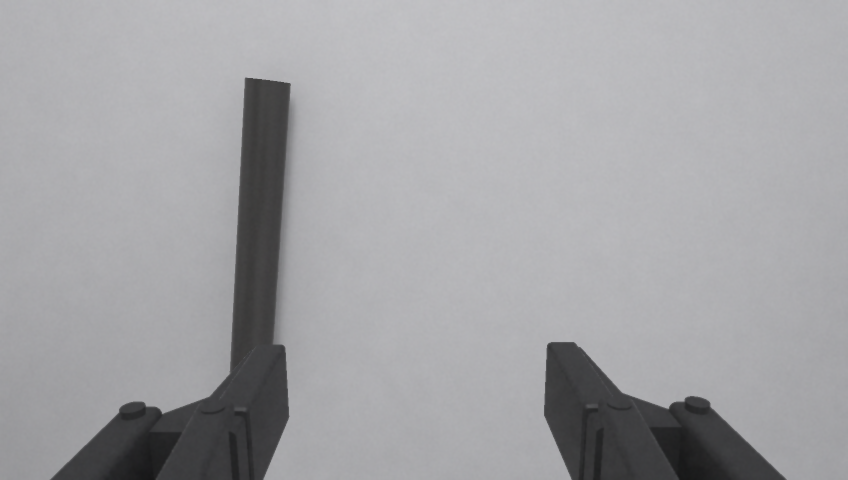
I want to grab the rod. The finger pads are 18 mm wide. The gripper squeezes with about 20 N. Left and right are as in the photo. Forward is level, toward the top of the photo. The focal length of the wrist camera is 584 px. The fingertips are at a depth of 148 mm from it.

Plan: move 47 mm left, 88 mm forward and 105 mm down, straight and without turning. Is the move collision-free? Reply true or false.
true
